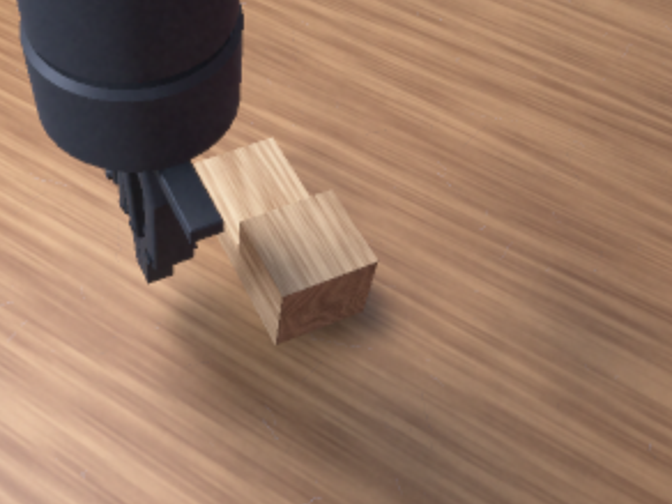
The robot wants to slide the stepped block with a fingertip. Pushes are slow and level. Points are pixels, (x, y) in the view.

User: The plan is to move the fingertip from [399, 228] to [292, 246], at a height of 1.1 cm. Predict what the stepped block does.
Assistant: It slides along with almost no turn.
